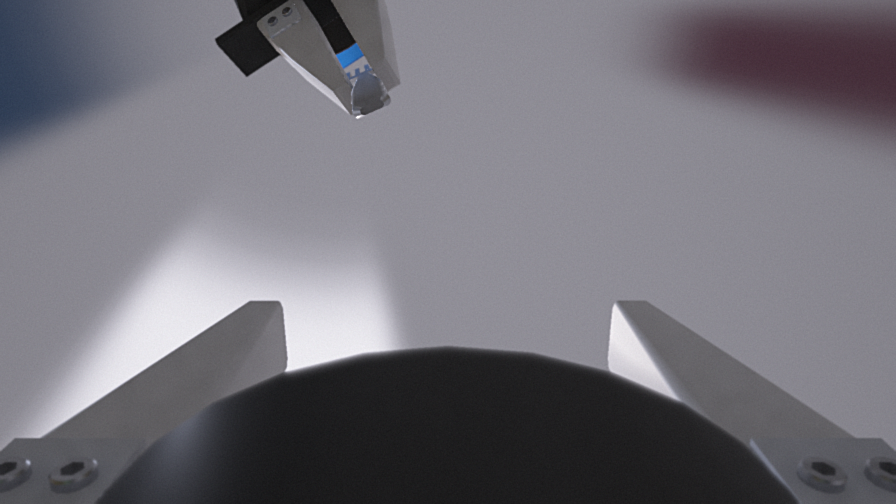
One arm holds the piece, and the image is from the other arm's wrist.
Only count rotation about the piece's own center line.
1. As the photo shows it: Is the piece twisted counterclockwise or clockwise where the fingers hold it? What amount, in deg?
9° clockwise
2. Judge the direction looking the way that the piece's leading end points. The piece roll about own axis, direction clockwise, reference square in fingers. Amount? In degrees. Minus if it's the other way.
-9
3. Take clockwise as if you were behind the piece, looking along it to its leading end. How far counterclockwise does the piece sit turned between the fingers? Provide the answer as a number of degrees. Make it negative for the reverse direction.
9
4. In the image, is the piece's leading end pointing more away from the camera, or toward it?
Toward
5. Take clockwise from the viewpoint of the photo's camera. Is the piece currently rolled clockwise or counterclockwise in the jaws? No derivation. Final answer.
Clockwise
